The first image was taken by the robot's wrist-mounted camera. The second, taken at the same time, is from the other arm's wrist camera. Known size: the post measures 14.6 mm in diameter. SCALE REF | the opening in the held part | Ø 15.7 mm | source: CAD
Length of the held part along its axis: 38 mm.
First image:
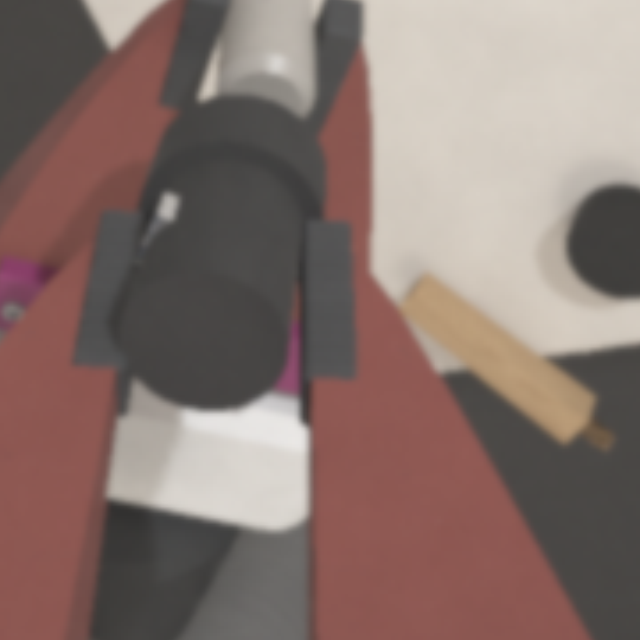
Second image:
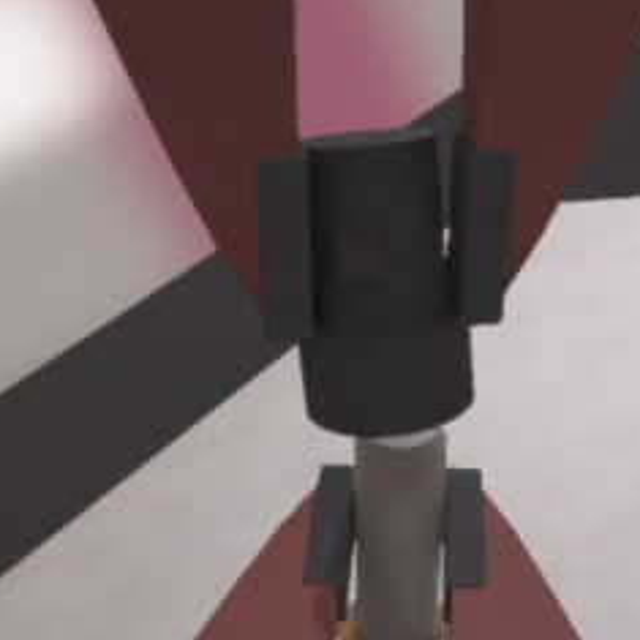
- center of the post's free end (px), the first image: [264, 101]
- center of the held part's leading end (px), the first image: [240, 170]
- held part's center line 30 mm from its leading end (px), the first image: [213, 300]
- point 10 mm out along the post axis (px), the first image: [262, 147]
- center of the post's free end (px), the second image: [401, 427]
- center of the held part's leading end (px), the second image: [390, 402]
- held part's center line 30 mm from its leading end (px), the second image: [370, 197]
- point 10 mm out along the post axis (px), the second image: [402, 372]
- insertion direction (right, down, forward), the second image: [-0.04, 0.88, 0.47]
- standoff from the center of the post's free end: 9 mm
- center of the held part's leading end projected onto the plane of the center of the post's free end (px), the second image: [390, 450]
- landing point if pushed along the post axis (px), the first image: [243, 131]
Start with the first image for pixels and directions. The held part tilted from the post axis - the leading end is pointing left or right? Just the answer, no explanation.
right
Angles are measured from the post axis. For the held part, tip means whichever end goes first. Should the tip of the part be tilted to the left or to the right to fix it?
The tip should be tilted to the left.
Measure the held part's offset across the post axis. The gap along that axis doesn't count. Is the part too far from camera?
Yes
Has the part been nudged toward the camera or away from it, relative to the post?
Away from it
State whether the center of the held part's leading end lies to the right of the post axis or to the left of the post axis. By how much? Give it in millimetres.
left, 3 mm
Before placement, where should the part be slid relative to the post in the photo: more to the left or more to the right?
It should be slid more to the right.
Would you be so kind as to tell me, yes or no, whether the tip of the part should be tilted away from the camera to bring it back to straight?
No
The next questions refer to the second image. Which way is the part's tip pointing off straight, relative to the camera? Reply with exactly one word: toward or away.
toward
